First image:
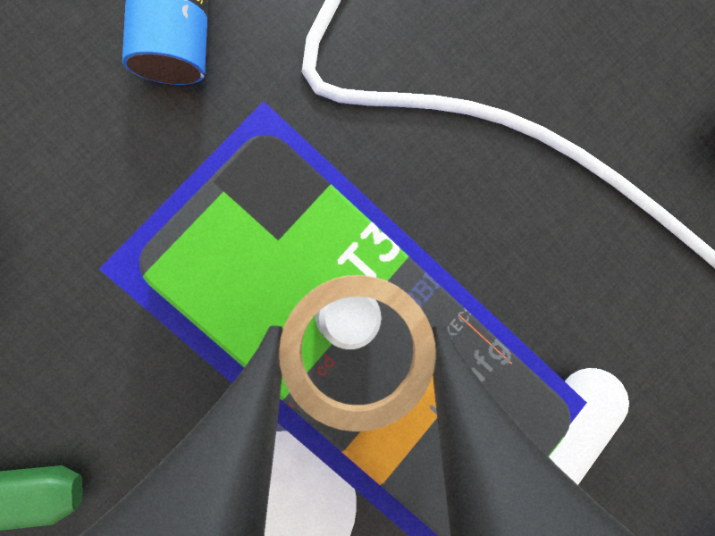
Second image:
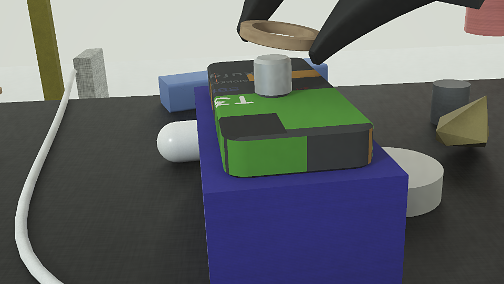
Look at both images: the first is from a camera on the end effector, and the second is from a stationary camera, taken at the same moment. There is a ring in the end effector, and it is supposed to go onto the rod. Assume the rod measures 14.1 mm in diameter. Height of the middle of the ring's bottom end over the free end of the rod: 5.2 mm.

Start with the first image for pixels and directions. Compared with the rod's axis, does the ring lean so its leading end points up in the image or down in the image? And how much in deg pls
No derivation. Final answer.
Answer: Up, 5°

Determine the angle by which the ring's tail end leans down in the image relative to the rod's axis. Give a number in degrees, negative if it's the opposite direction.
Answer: 5

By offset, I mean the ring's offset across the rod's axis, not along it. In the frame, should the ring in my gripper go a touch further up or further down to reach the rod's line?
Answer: up

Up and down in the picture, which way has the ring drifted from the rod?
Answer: Down

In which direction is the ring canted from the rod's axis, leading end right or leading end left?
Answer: Right

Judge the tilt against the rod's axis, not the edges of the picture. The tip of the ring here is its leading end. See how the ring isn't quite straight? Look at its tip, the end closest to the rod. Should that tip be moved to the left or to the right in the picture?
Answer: Left

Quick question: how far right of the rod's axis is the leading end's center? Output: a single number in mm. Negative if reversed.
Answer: 0.6

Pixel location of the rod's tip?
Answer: (351, 318)

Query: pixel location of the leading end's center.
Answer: (357, 350)

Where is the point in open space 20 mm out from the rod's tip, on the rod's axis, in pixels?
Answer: (366, 324)

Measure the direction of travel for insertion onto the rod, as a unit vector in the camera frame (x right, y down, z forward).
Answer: [-0.16, 0.04, 0.99]

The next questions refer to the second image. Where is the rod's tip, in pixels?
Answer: (272, 57)

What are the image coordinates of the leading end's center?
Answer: (281, 40)

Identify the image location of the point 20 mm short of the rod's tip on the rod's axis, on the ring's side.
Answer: (270, 2)

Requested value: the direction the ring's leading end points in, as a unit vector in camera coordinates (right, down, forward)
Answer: [-0.13, 0.92, 0.37]

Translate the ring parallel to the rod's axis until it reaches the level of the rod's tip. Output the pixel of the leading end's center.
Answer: (281, 54)

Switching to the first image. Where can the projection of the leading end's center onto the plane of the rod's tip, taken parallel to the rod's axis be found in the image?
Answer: (353, 347)
